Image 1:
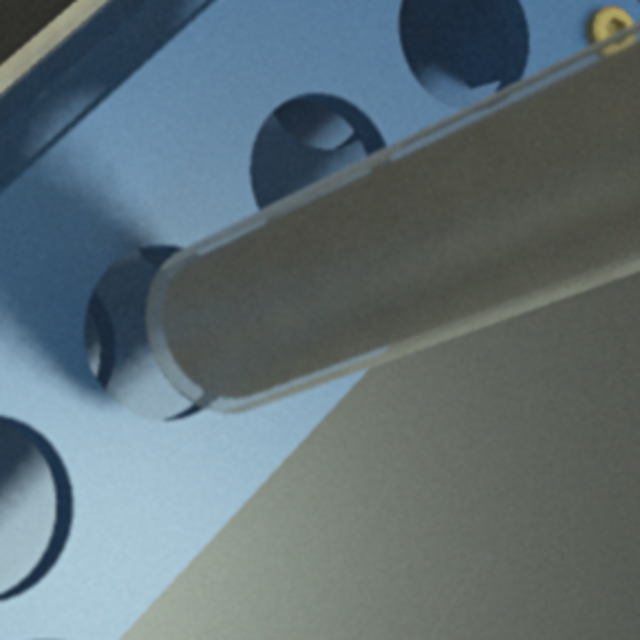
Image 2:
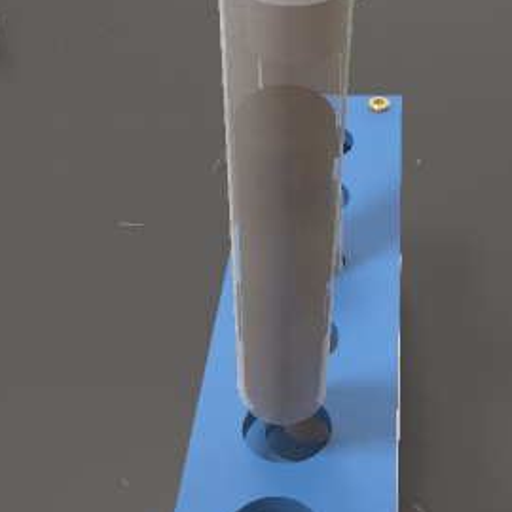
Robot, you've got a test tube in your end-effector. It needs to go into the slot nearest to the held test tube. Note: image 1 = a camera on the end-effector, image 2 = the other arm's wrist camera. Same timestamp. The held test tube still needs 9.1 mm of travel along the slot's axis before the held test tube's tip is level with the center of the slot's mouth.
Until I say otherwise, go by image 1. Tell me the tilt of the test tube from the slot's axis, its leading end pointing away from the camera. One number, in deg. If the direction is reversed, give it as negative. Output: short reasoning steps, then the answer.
Leading end at (215,330)
30 mm back along its center line: (440,233)
If it were straight, that would be at (415,305)
The difference has a component of 38.6 px away from the camera
At about 12.05 px/mm, that's 38.6 / 12.05 = 3.2 mm
Its rear end leans asin(3.2 / 30) = 6° that way, so its leading end points towards the camera
=> -6
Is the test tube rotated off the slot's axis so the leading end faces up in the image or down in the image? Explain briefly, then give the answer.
Leading end at (215,330)
30 mm back along its center line: (440,233)
If it were straight, that would be at (415,305)
The difference has a component of 68.3 px up in the image
At about 14.46 px/mm, that's 68.3 / 14.46 = 4.7 mm
Its rear end leans asin(4.7 / 30) = 9° that way, so its leading end points down in the image
=> Down
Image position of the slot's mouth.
(165,332)
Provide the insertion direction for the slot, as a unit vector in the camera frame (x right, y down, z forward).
[-0.48, 0.14, 0.87]
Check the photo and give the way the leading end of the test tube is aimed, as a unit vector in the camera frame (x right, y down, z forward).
[-0.54, 0.30, 0.78]
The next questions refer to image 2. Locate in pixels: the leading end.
(282,389)
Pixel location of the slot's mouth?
(287,427)
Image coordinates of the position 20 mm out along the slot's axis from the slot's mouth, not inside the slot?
(281,342)
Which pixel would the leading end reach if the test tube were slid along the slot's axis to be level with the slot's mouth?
(285,426)
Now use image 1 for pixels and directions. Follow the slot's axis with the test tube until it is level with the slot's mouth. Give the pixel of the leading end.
(166,336)
